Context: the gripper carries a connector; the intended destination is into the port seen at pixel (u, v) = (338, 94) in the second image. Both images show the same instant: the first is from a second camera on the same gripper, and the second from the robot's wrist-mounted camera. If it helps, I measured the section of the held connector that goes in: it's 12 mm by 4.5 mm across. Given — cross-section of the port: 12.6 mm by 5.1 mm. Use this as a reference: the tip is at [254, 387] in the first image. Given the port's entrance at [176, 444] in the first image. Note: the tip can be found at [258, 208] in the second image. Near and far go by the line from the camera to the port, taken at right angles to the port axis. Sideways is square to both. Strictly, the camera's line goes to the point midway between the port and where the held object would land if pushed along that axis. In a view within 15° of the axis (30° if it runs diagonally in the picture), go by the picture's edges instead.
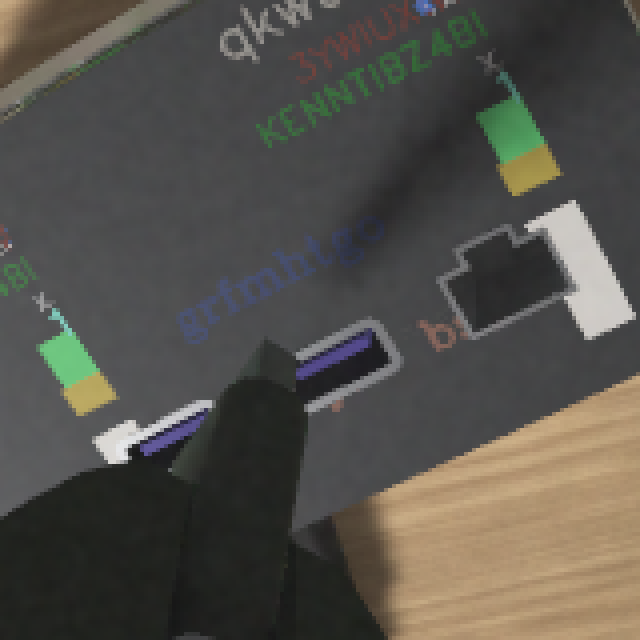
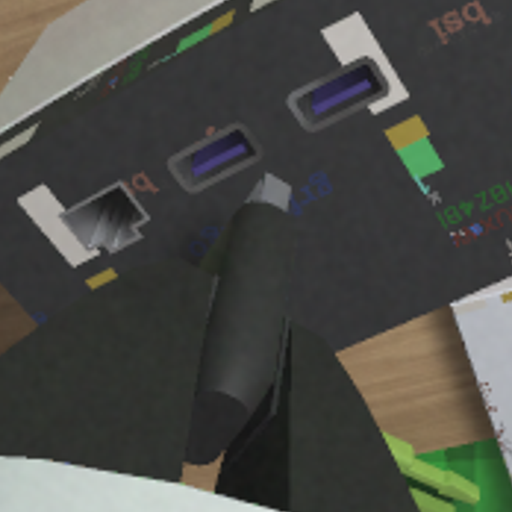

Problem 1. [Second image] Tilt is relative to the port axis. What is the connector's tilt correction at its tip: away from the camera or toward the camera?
The tip needs 3° toward the camera.
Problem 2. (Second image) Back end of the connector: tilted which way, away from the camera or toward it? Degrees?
Toward the camera, 3°
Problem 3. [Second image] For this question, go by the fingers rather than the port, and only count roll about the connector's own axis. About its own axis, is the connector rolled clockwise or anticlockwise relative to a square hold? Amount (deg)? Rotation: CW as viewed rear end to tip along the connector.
0 degrees
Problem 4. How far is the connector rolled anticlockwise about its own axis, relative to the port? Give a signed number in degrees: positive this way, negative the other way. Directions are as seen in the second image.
+26
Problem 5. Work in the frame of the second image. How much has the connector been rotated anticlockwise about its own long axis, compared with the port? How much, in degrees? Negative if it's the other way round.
+26
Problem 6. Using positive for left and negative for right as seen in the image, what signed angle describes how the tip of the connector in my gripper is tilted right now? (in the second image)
-2°
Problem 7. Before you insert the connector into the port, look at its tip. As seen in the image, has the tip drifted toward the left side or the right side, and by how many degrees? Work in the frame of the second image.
The right side, 2 degrees
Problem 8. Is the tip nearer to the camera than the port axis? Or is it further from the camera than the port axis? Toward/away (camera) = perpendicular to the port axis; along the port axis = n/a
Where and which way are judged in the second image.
further
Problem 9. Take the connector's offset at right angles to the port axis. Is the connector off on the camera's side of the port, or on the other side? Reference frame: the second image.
the other side
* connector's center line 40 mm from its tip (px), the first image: [198, 621]
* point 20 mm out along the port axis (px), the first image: [140, 533]
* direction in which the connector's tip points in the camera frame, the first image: [-0.02, -0.50, 0.86]
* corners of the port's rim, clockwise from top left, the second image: [293, 100], [366, 62], [383, 89], [311, 126]
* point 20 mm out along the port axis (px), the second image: [334, 162]
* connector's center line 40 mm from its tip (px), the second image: [216, 380]
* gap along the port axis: 0.0105 m
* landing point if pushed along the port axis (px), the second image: [264, 171]
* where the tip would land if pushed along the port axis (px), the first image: [268, 346]
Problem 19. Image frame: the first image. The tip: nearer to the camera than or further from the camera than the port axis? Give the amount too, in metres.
nearer, 0.0169 m
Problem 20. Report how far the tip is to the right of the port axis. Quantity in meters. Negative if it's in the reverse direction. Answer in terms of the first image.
+0.0058
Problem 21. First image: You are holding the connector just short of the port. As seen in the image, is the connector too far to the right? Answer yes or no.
Yes
